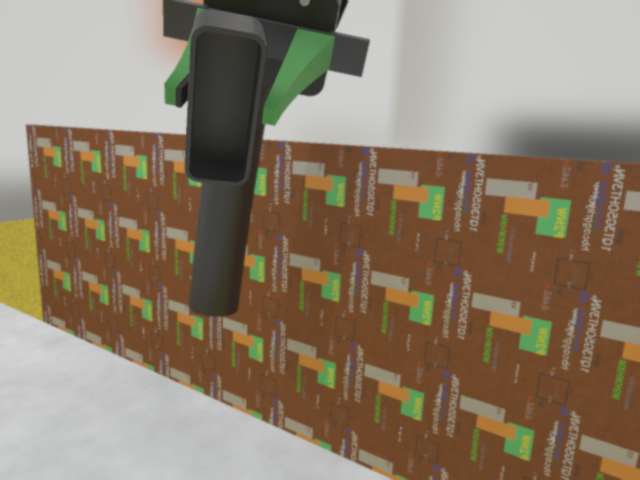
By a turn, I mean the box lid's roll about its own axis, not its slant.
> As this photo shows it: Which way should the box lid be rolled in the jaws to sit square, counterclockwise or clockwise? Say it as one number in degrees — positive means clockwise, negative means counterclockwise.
-2

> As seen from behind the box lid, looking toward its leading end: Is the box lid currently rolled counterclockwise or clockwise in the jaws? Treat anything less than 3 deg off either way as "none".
none

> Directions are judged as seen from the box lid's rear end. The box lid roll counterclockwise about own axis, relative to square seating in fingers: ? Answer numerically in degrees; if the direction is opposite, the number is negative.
2
